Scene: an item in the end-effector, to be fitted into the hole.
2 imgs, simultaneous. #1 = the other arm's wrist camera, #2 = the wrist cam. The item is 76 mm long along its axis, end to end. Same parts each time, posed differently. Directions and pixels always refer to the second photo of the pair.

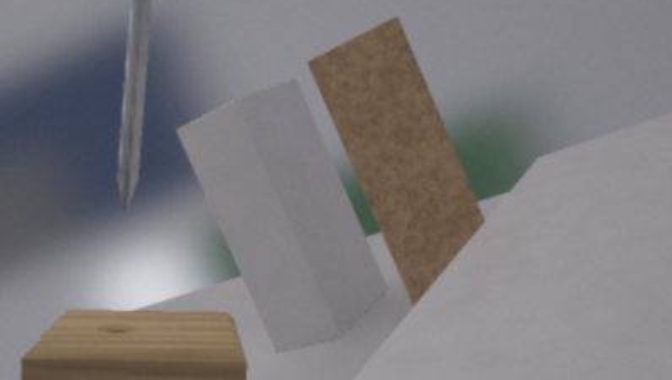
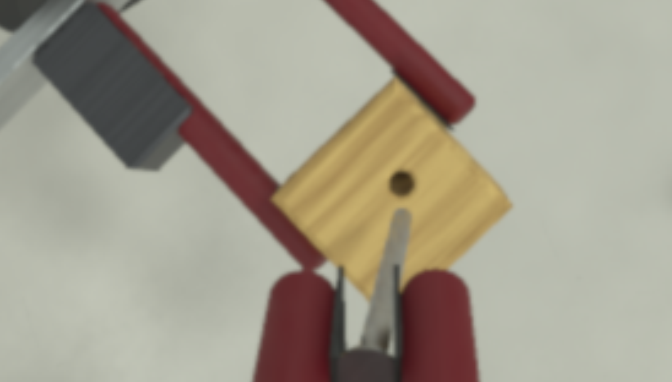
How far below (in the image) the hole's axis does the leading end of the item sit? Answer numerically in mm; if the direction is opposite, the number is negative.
1.8
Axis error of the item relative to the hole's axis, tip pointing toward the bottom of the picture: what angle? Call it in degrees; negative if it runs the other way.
-3

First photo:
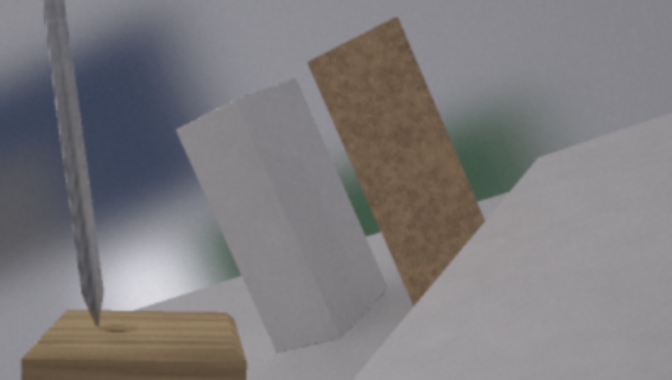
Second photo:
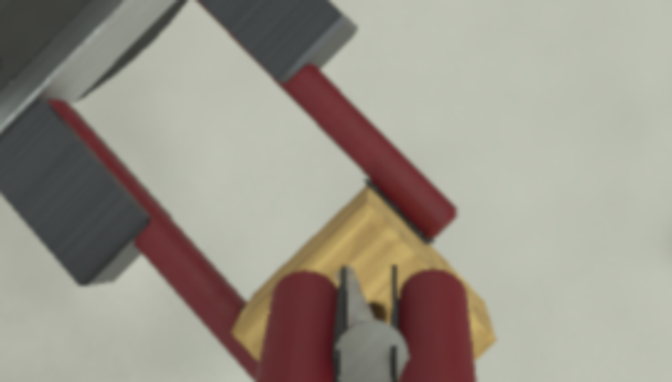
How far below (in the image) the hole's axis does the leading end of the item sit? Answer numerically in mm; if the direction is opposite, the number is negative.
-7.8
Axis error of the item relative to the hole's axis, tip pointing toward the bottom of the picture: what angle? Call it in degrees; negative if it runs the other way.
6
